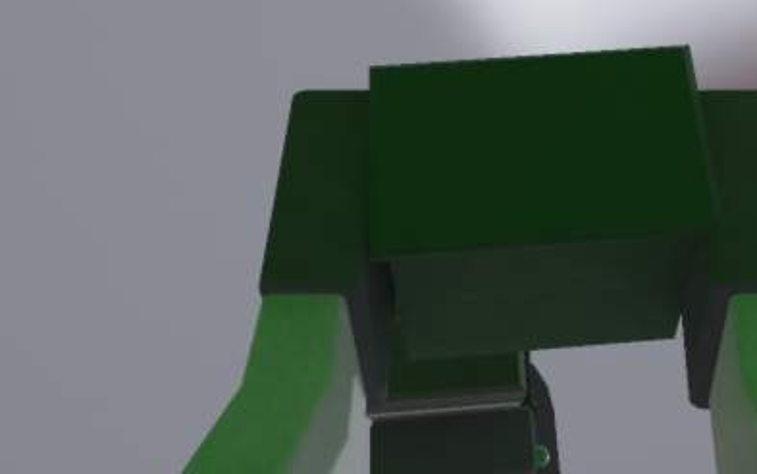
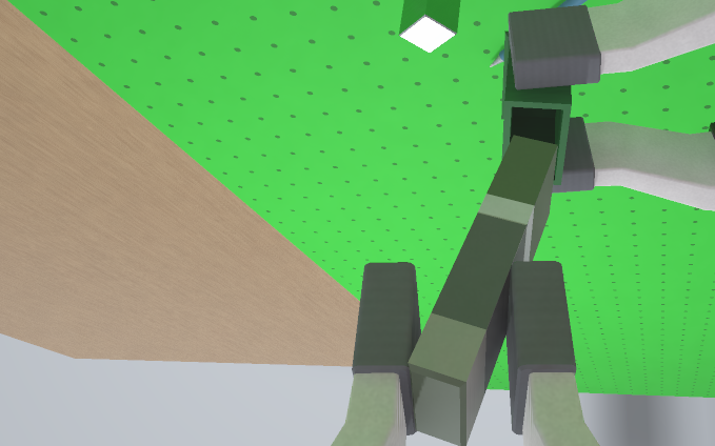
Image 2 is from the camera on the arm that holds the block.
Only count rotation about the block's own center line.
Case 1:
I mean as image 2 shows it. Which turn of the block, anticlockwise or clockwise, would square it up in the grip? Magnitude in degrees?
0°

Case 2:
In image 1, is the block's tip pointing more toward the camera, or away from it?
toward
